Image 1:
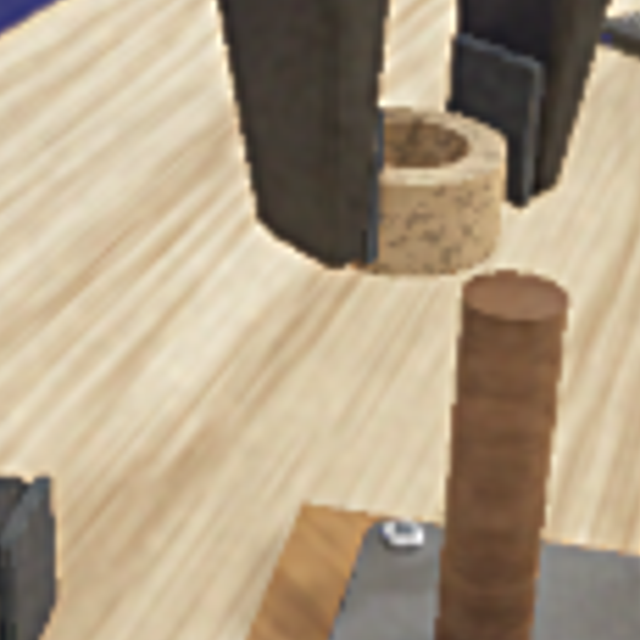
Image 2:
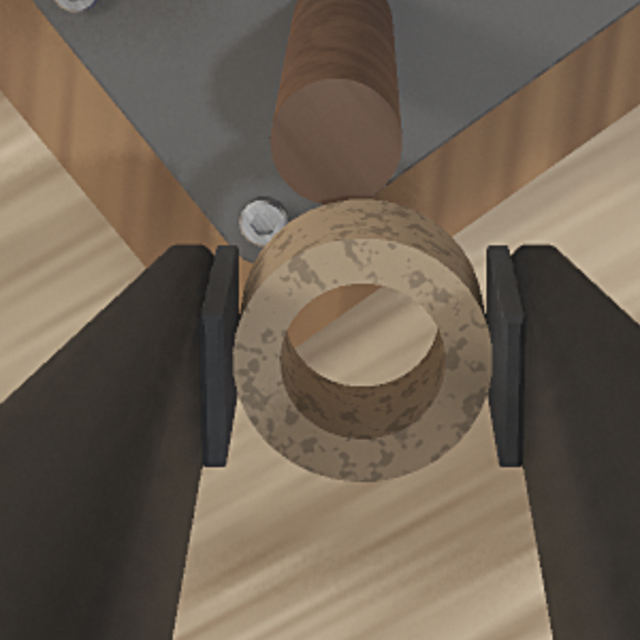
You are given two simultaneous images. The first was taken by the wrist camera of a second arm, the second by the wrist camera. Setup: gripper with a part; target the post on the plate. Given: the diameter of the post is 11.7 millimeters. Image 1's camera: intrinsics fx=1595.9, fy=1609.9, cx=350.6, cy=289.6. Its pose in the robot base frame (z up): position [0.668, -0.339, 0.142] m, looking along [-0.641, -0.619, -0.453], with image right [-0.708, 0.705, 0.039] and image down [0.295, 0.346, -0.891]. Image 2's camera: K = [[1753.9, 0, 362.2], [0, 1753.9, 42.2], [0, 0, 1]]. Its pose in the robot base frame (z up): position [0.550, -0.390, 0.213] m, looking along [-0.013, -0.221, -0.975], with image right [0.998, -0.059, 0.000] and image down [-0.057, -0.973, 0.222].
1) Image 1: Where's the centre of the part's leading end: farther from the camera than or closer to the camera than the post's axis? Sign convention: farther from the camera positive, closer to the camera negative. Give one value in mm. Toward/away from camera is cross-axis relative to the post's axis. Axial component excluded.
+8.9
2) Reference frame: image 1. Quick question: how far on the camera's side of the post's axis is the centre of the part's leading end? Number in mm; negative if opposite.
-8.9
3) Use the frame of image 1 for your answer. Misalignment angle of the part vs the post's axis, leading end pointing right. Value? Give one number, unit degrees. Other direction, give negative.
0
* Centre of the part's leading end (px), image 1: [403, 235]
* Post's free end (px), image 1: [515, 294]
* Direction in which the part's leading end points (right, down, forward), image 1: [-0.04, 0.89, 0.46]
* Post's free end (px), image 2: [336, 142]
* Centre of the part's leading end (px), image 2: [362, 314]
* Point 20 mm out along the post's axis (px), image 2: [332, 214]
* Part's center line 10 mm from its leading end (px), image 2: [362, 357]
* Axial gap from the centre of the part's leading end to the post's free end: 1.9 mm
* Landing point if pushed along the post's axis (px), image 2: [362, 306]
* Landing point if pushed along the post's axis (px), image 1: [402, 250]
